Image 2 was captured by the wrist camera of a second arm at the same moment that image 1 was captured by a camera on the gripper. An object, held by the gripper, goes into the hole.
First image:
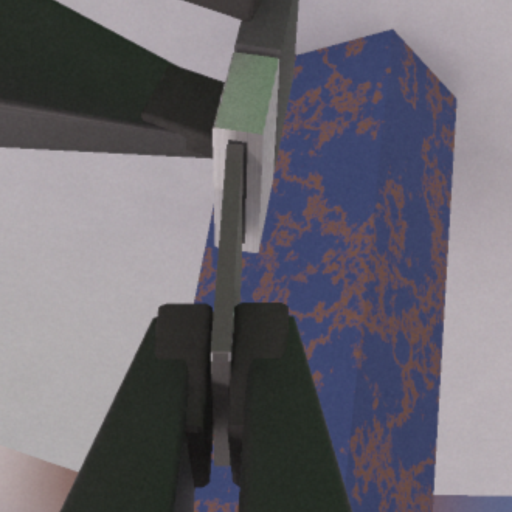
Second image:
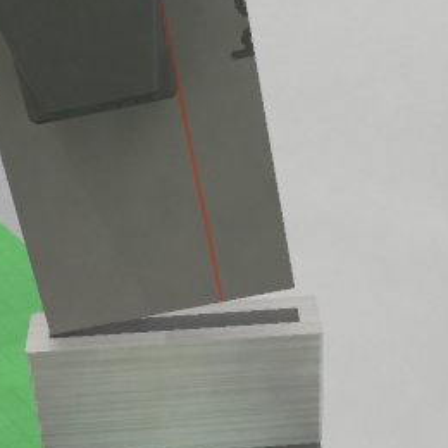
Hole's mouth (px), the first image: (237, 195)
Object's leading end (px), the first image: (234, 205)
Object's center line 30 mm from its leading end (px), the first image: (222, 398)
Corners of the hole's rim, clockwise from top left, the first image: (228, 139), (247, 142), (245, 243), (228, 241)
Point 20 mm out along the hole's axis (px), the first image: (208, 322)
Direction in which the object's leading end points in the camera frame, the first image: [-0.01, -0.64, 0.76]
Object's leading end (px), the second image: (173, 307)
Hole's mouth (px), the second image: (175, 322)
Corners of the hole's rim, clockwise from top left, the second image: (50, 323), (297, 307), (300, 322), (48, 338)
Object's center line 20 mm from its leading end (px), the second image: (129, 111)
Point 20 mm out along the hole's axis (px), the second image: (161, 136)
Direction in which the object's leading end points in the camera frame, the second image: [0.16, 0.90, 0.40]
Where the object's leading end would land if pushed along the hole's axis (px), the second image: (174, 322)
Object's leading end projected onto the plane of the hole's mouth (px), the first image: (237, 194)
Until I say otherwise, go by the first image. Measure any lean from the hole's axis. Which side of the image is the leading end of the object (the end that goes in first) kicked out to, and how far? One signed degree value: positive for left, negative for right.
6.8°
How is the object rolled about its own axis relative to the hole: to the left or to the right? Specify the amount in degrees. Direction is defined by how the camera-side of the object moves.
Left, 1.3 deg
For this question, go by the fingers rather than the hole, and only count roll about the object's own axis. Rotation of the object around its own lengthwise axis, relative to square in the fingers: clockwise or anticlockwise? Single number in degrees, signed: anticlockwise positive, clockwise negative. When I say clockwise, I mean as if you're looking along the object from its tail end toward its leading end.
-2.7
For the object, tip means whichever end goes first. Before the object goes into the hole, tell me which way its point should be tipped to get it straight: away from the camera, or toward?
Toward
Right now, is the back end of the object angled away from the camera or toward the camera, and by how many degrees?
Toward the camera, 8.6 degrees
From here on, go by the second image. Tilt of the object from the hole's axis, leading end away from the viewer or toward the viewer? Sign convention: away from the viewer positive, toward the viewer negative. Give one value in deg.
-8.1
